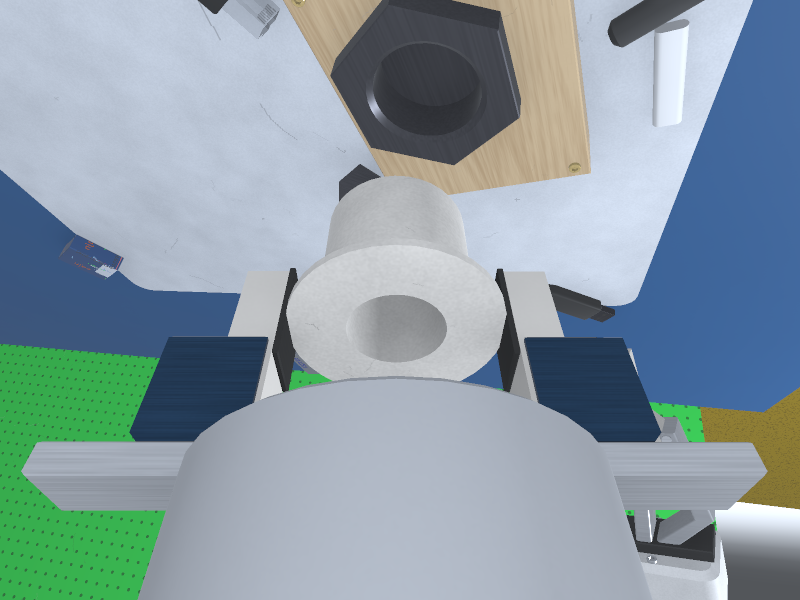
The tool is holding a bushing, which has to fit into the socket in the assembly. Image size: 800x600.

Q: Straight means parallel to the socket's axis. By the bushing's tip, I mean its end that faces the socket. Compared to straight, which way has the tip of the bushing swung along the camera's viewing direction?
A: Away from the camera
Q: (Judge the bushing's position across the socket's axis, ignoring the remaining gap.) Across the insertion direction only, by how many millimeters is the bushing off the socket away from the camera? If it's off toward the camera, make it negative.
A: -9 mm
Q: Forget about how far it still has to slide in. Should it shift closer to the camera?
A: No
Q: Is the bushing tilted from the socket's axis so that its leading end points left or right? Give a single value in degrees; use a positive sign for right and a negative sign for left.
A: -6.5
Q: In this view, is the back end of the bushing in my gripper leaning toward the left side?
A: No
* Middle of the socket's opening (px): (425, 97)
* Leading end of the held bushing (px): (396, 234)
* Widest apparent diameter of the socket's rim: 110 px
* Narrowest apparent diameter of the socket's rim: 91 px
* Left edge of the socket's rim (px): (372, 87)
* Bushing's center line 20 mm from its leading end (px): (396, 287)
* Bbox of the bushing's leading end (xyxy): [329, 175, 463, 283]
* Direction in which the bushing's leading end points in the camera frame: [0.00, -0.70, 0.71]
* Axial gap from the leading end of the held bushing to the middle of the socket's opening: 0.063 m
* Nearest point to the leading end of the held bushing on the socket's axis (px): (397, 253)
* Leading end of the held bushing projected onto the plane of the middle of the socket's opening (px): (426, 75)
